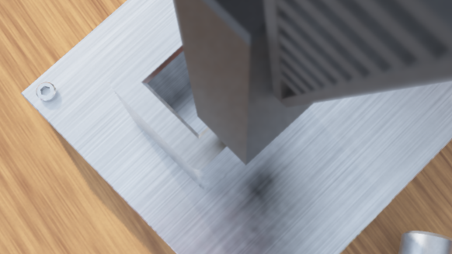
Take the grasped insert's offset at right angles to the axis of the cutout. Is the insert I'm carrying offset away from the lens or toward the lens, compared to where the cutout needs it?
It's offset toward the lens.

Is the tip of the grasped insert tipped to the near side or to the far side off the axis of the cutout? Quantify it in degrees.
Near side, 1 degree

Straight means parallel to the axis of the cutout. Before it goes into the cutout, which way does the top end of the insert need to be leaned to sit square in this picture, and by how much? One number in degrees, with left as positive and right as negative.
2°

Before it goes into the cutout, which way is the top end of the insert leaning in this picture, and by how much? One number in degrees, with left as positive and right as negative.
-2°

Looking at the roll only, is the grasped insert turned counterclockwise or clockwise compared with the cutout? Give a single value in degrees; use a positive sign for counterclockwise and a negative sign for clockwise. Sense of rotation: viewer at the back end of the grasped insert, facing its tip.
-1

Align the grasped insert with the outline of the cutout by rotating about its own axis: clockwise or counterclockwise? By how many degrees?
Counterclockwise, 1 degree

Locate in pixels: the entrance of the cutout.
(209, 73)

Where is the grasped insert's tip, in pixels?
(257, 109)

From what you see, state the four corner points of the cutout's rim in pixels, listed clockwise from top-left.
(146, 82), (219, 15), (272, 64), (198, 133)

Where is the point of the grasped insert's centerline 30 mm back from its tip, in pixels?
(262, 45)

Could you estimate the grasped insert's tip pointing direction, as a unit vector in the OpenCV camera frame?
[-0.04, 0.20, 0.98]

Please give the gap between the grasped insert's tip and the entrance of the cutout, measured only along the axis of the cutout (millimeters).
9 mm

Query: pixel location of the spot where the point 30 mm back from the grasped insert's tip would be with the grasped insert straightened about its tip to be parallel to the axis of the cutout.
(257, 49)

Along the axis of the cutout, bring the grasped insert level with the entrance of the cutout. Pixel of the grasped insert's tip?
(257, 122)
